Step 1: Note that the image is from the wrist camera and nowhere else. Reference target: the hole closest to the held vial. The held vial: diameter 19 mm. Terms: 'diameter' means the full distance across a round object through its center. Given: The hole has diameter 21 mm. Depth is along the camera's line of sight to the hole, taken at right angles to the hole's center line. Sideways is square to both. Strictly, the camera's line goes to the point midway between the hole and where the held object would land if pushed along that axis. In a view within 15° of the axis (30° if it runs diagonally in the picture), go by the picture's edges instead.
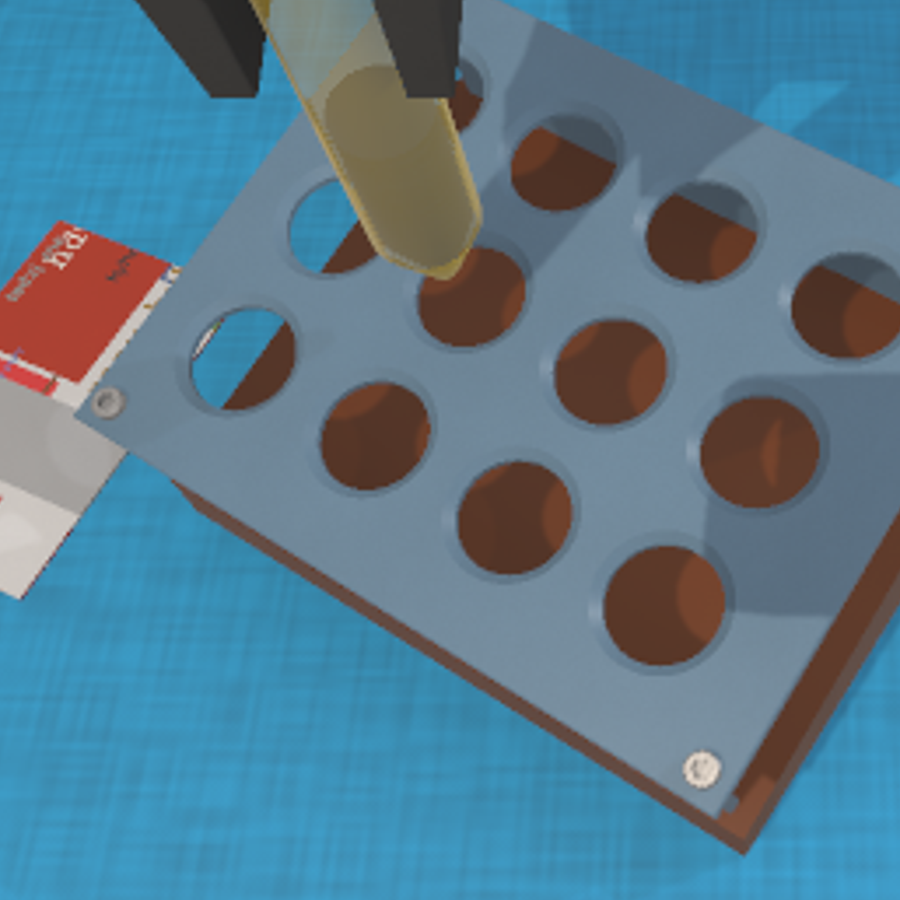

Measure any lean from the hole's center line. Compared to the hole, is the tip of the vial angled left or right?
Left.
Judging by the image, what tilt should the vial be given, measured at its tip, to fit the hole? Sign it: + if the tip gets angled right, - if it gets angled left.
7°
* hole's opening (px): (467, 290)
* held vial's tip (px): (444, 267)
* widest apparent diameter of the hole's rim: 115 px
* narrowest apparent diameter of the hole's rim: 99 px
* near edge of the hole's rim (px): (496, 332)
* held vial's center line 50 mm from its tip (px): (375, 99)
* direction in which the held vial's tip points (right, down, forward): [0.00, 0.34, 0.94]
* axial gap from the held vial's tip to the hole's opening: 10.2 mm
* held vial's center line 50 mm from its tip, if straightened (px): (332, 110)
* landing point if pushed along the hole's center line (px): (462, 292)
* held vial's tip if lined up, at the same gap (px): (449, 265)
